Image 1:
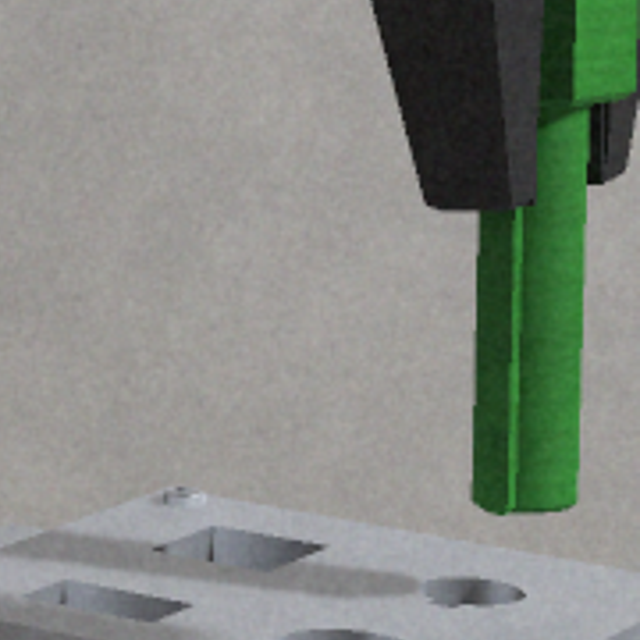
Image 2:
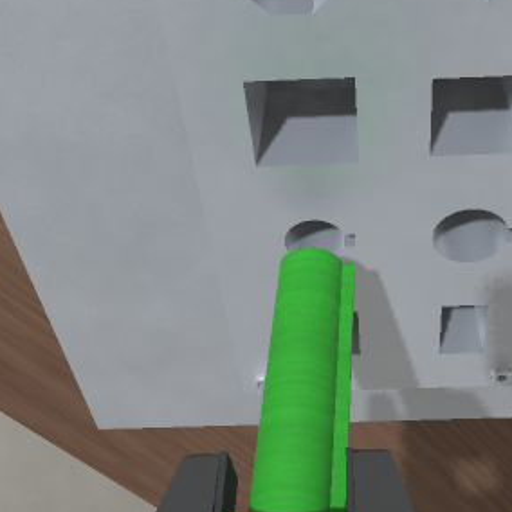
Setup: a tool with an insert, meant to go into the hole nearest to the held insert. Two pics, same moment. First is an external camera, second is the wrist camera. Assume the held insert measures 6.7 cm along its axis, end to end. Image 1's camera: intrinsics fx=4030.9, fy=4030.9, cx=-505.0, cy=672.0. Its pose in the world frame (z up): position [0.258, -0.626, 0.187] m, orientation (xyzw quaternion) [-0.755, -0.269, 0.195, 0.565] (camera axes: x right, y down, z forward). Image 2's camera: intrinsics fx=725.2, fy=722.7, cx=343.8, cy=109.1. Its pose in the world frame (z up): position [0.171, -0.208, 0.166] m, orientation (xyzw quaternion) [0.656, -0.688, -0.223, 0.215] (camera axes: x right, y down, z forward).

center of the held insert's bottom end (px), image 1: (524,506)
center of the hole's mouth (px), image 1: (470,591)
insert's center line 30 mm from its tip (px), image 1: (531,246)
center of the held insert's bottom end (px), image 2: (312,264)
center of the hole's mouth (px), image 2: (315,242)
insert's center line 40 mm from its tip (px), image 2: (292,489)
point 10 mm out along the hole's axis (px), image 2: (313,280)
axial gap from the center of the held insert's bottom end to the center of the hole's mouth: 11.3 mm
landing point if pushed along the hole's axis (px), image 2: (314,221)
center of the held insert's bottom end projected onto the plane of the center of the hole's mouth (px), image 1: (516,600)
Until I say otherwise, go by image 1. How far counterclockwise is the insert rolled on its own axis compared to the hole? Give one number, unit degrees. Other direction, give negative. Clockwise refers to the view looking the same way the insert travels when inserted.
0
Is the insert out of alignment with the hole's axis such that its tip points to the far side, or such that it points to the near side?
near side
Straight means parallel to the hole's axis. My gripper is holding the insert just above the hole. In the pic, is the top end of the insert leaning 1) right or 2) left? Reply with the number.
2
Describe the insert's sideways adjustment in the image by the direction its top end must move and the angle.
Right, 3°
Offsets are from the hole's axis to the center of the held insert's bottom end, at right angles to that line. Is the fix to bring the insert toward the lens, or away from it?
Away from the lens, 2.6 mm.
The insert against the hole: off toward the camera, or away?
toward the camera
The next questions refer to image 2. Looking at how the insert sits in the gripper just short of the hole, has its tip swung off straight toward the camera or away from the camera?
Its tip has swung 5° toward the camera.
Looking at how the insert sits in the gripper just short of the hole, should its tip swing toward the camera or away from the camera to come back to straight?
Its tip should swing 5° away from the camera.
